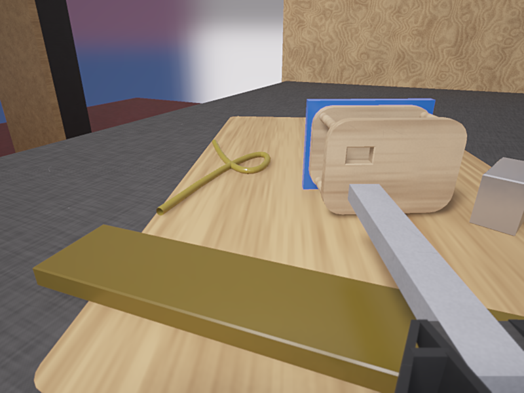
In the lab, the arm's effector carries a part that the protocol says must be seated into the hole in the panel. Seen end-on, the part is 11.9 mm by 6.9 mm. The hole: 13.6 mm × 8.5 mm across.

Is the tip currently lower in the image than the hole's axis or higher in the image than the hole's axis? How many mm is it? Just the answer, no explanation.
2.8 mm lower
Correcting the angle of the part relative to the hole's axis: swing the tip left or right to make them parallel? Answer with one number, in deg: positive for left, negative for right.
3
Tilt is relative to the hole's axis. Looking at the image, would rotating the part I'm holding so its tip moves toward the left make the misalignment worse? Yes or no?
No
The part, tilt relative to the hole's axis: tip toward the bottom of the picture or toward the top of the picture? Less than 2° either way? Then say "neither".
neither
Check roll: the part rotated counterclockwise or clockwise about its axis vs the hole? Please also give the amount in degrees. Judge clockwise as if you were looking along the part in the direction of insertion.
0°
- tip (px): (363, 191)
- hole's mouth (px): (360, 155)
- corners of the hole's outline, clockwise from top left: (347, 147), (374, 147), (372, 163), (346, 164)
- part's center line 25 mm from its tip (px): (383, 220)
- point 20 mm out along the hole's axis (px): (373, 169)
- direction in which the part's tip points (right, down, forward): [0.00, -0.40, 0.92]
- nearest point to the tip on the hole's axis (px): (390, 185)
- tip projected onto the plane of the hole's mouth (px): (338, 161)
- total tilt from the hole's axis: 3°
